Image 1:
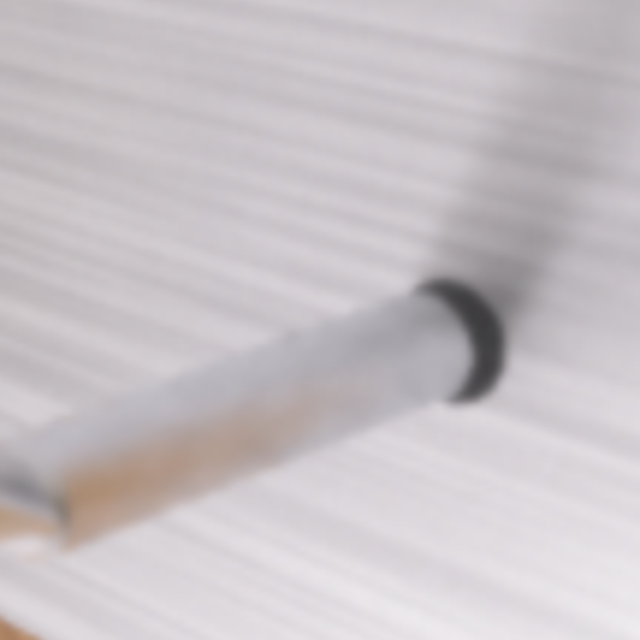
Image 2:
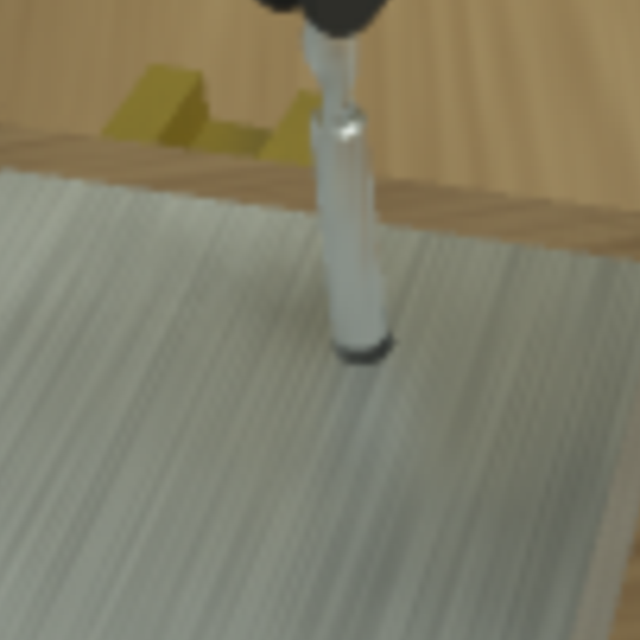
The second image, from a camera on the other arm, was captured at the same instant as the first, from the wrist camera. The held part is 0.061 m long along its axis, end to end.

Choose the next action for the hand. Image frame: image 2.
It's lined up and straight, so slide it straight in.
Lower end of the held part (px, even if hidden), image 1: [427, 344]
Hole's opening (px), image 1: [448, 342]
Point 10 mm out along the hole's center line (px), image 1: [312, 394]
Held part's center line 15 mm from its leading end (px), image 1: [216, 425]
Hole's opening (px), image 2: [363, 343]
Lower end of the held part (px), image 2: [360, 334]
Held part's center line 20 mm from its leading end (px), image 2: [343, 178]
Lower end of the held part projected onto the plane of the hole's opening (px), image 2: [361, 344]
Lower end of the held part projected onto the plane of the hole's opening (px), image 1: [444, 338]
